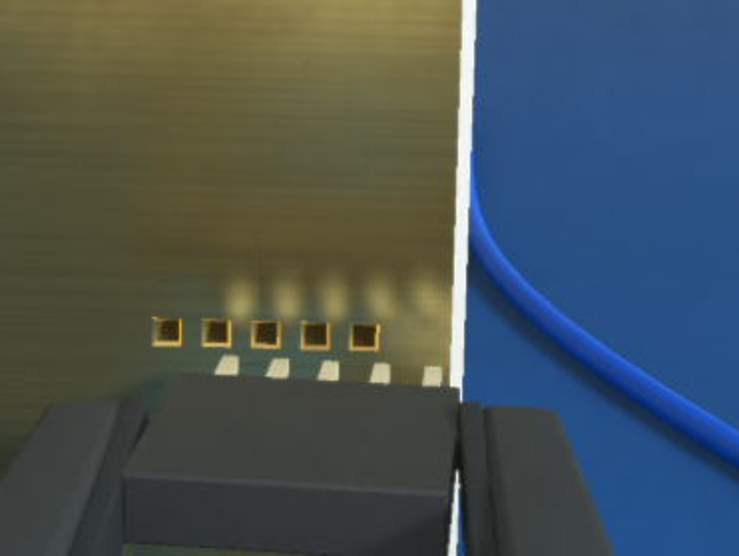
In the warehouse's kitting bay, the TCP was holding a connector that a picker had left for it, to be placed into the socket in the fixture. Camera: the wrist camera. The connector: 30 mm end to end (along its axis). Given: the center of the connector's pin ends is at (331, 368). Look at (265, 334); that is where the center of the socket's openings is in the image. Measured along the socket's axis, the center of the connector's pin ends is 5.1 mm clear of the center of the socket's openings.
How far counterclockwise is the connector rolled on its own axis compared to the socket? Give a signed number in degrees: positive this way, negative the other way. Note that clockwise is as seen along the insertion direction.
1
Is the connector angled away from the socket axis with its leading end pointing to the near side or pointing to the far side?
far side
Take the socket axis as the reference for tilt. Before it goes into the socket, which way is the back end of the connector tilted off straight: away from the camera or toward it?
The back end is tilted 3° toward the camera.
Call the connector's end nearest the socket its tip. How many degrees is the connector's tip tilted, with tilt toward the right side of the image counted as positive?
5°
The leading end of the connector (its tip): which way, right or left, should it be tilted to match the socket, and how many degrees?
Left, 5°
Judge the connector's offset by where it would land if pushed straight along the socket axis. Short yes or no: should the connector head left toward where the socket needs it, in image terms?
Yes
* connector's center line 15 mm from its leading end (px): (309, 435)
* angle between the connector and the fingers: 7°
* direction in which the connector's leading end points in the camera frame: [0.10, -0.13, 0.99]
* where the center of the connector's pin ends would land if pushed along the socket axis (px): (333, 345)
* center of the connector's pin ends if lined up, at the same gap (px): (261, 357)
